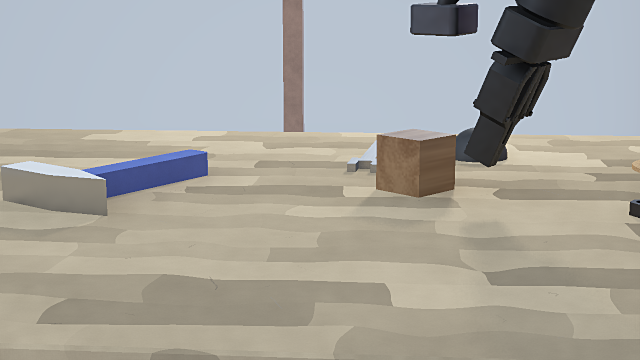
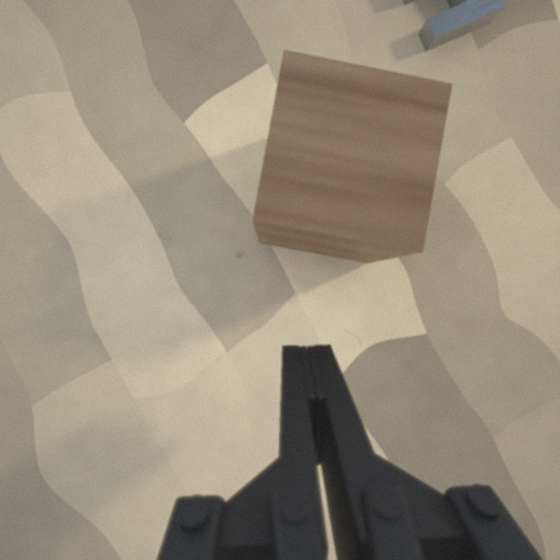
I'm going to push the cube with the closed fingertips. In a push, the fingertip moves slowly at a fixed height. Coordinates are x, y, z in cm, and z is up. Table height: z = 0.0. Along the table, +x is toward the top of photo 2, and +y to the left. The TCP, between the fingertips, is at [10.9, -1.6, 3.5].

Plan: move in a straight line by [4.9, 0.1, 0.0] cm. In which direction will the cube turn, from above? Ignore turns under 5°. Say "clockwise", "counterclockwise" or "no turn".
clockwise
